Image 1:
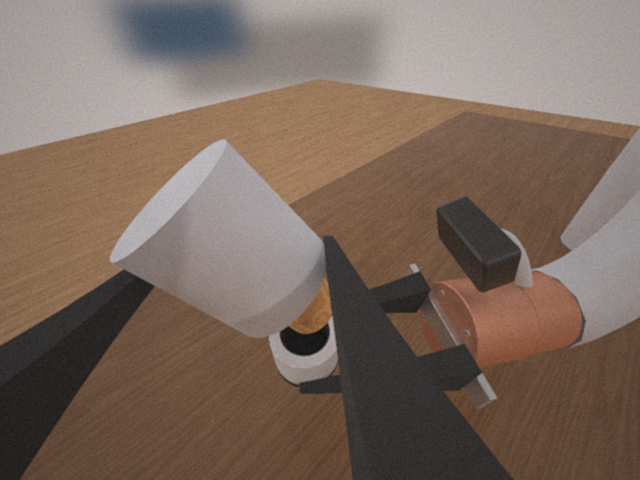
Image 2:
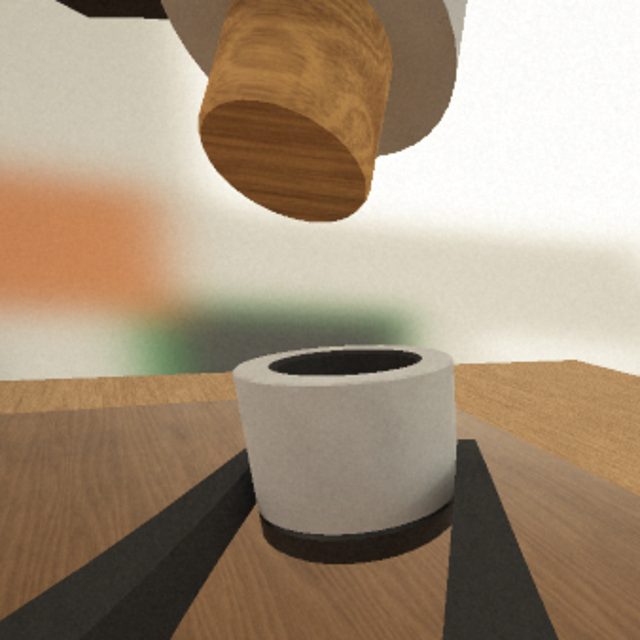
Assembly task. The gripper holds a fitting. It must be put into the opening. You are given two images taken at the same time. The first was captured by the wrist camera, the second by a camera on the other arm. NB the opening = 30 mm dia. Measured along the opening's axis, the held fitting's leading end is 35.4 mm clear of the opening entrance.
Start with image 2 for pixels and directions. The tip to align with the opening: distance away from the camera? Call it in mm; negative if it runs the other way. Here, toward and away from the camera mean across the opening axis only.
+3.5
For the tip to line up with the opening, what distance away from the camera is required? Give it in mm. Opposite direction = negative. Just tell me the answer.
+3.5
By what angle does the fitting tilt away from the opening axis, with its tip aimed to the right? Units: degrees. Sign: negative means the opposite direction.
-16
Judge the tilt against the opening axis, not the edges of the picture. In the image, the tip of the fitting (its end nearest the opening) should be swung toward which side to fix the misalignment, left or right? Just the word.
right
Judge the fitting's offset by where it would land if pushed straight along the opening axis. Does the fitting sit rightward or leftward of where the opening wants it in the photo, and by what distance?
Leftward, 7.0 mm
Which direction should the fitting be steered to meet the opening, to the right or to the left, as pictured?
It should be steered to the right.
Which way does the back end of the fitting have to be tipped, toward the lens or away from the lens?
Toward the lens
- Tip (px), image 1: (313, 307)
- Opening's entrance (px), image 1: (304, 331)
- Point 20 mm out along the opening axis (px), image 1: (303, 314)
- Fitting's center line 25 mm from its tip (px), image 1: (283, 283)
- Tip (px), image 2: (287, 170)
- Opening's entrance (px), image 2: (347, 360)
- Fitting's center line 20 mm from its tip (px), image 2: (307, 80)
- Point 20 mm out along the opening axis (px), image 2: (336, 260)
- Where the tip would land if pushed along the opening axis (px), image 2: (313, 365)
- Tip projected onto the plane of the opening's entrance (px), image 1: (314, 337)
